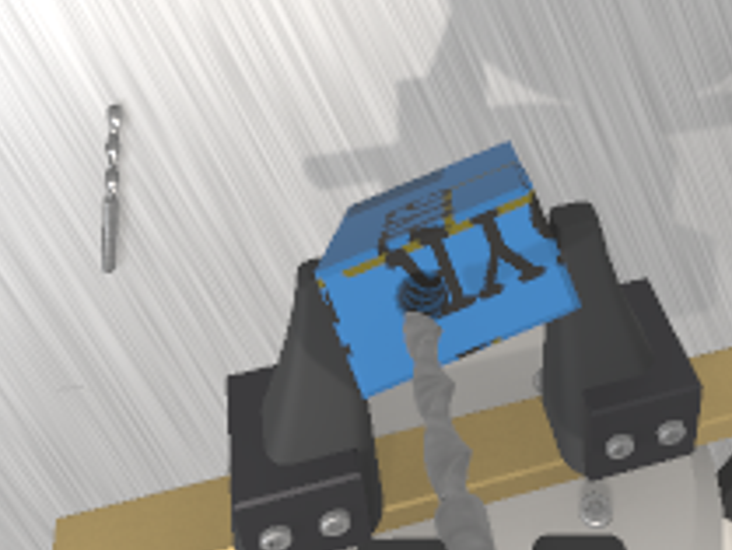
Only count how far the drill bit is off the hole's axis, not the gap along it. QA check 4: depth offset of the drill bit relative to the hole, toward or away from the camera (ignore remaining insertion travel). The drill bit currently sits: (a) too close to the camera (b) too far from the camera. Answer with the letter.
b
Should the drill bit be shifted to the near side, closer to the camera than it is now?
Yes
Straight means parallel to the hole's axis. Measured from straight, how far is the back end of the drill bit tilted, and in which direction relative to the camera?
11°, away from the camera
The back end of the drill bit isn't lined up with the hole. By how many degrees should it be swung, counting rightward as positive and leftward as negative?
-8°
